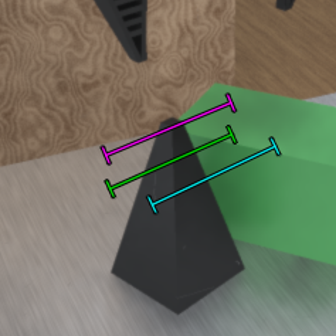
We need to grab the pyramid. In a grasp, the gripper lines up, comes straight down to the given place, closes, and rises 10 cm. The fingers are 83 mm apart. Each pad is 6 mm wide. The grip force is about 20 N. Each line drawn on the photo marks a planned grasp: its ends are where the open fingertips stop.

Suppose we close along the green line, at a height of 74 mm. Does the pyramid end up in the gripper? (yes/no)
yes
